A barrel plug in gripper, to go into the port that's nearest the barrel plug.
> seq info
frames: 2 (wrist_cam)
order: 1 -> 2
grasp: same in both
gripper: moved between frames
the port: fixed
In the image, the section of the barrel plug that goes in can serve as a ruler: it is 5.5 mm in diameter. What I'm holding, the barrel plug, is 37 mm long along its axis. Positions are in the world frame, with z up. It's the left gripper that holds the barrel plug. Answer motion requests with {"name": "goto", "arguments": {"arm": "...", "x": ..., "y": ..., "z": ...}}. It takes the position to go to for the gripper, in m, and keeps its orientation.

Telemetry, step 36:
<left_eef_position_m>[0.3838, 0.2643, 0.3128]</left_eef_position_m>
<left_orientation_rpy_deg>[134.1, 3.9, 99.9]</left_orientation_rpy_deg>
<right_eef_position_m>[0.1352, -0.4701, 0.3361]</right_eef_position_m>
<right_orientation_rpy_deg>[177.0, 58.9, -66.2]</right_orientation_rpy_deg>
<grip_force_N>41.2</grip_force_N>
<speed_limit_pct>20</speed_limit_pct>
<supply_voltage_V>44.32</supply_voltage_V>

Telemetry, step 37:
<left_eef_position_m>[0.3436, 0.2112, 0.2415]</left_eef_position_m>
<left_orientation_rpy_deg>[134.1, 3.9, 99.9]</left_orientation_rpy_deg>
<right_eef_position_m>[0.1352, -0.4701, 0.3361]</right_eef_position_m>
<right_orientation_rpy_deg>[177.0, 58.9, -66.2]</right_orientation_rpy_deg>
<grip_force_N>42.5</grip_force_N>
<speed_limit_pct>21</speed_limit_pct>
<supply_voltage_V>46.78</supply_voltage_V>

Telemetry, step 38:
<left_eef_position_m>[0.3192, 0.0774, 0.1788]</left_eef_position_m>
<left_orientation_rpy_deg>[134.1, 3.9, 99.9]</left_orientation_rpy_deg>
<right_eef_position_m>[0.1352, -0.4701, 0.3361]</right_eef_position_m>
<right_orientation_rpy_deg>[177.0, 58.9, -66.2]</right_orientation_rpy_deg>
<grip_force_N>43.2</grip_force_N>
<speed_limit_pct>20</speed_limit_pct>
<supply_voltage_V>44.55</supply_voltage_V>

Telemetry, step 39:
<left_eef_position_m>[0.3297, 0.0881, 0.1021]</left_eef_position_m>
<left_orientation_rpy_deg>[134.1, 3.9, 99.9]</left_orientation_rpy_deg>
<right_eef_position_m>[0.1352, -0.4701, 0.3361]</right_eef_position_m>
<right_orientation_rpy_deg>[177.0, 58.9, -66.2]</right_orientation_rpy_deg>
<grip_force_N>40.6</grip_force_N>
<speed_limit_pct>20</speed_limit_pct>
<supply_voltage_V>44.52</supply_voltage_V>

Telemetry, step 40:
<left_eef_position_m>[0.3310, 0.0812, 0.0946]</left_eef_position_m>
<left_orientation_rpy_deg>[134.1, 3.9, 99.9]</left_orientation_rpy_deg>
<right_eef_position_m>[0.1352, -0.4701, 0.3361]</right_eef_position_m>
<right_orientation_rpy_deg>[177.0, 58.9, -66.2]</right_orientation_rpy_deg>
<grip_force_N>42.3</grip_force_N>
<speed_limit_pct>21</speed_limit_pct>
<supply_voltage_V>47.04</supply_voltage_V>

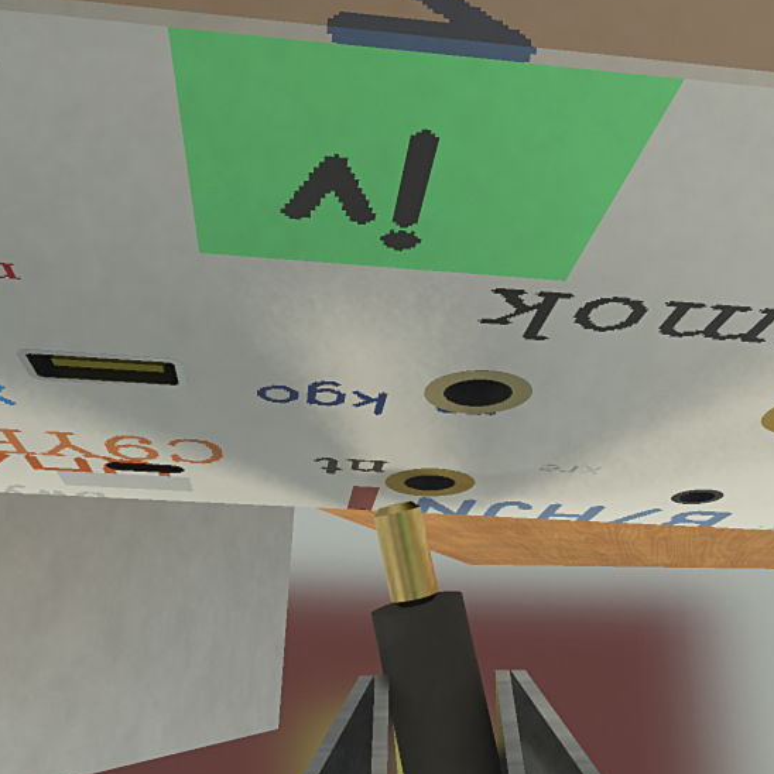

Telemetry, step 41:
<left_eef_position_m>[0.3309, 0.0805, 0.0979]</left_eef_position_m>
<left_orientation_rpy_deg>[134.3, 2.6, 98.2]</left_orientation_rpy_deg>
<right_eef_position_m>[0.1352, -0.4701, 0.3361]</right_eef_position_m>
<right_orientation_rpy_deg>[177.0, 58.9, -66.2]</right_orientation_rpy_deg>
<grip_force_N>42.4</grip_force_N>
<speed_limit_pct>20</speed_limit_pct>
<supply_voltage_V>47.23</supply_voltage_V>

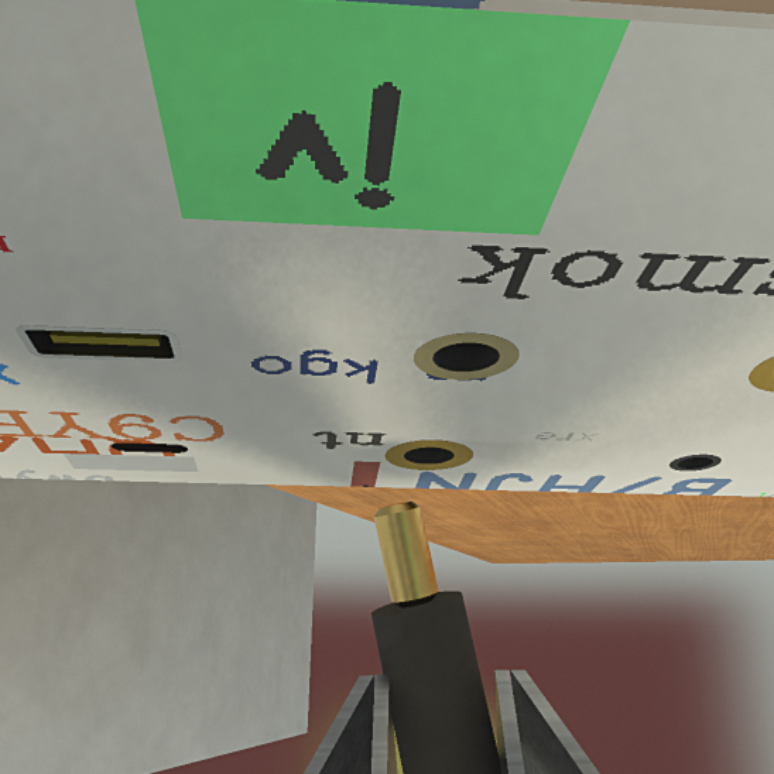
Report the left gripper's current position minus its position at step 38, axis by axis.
[0.0117, 0.0031, -0.0809]
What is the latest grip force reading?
42.4 N
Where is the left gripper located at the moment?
[0.3309, 0.0805, 0.0979]
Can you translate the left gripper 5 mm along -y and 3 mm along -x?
{"name": "goto", "arguments": {"arm": "left", "x": 0.3279, "y": 0.0755, "z": 0.0979}}
